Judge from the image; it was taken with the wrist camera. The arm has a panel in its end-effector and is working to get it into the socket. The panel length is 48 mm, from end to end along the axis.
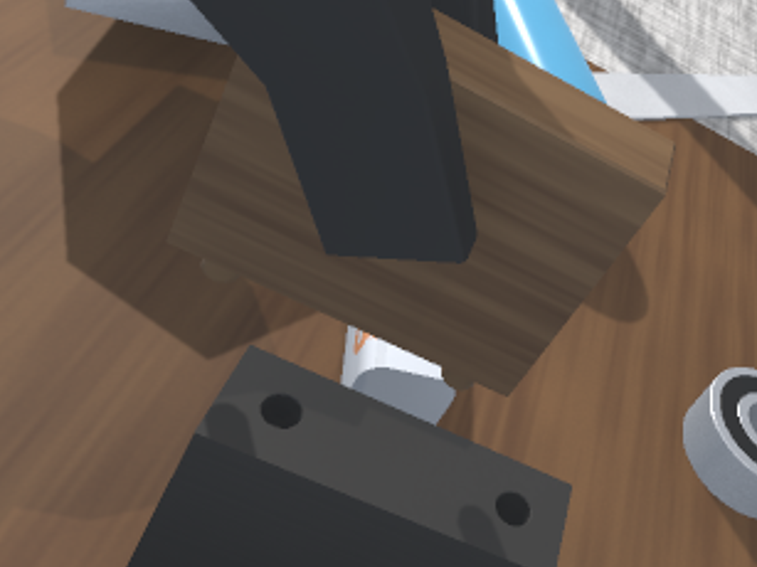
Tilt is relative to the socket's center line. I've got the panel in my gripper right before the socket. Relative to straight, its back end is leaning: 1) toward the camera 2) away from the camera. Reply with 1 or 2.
1

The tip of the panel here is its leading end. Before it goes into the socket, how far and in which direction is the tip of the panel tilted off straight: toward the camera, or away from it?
5° away from the camera

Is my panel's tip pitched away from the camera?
Yes.

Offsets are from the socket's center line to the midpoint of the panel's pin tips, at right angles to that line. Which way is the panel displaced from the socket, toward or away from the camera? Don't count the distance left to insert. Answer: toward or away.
away

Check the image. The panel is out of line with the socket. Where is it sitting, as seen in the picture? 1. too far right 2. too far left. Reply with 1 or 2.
2

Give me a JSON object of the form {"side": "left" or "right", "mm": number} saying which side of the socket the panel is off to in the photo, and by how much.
{"side": "left", "mm": 15.9}
